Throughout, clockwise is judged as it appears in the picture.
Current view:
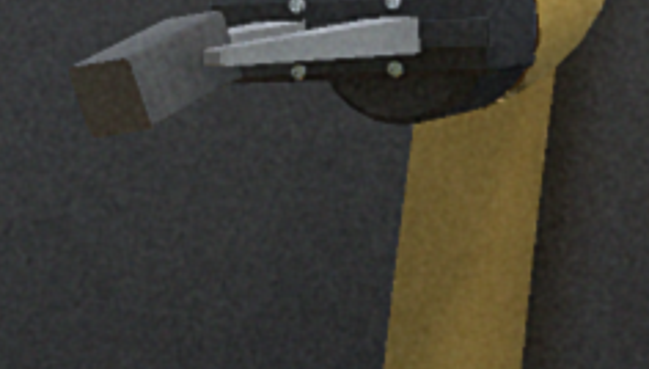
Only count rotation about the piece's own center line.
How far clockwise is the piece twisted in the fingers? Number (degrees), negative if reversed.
-8

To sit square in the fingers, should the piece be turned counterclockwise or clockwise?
clockwise
